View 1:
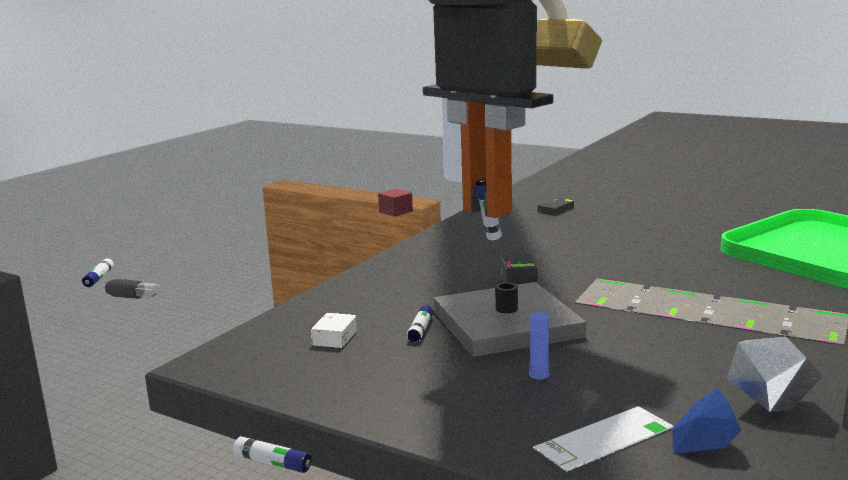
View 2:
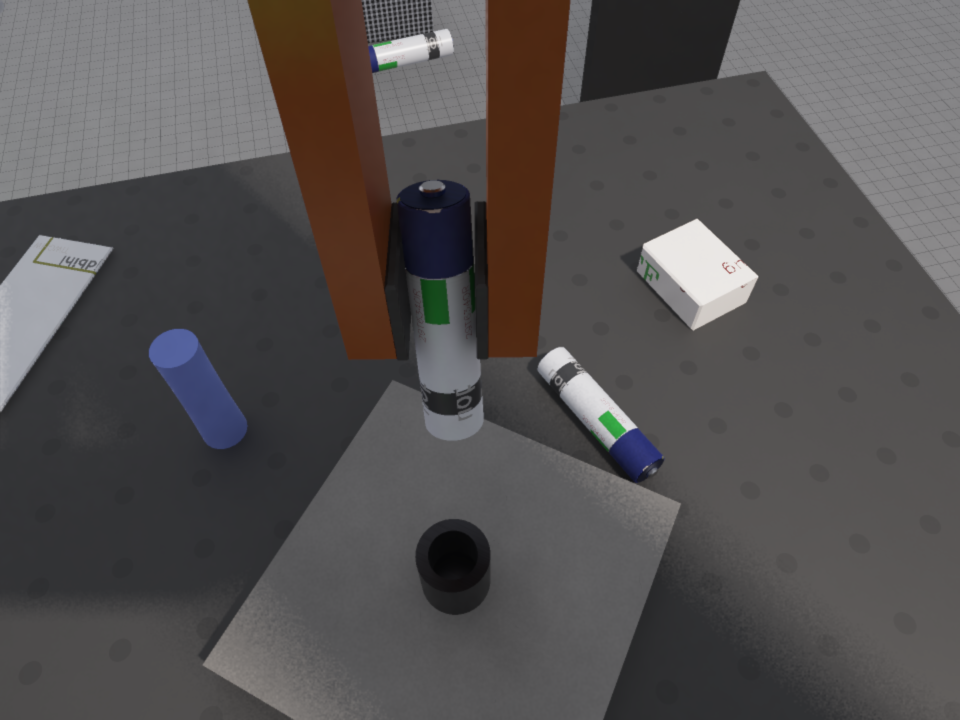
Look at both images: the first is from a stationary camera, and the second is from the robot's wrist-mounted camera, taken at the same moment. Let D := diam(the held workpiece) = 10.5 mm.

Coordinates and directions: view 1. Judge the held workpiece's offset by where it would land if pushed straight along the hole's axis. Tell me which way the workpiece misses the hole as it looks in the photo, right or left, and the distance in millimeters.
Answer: Left, 8.3 millimeters

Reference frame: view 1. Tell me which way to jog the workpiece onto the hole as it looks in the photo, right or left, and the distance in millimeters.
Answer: Right, 8.3 millimeters

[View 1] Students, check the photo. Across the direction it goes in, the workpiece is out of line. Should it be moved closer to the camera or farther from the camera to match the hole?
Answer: Farther

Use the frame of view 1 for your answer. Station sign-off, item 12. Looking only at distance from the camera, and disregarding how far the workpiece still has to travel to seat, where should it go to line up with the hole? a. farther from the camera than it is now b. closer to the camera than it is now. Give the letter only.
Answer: a

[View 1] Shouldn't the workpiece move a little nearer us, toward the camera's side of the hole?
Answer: No

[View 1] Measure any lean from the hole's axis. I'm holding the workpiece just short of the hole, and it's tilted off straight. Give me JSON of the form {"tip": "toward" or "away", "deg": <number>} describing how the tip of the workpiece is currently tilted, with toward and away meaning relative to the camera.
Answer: {"tip": "away", "deg": 15}

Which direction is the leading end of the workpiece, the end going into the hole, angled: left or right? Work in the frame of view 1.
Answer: right

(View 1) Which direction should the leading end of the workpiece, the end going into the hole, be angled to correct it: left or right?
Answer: left
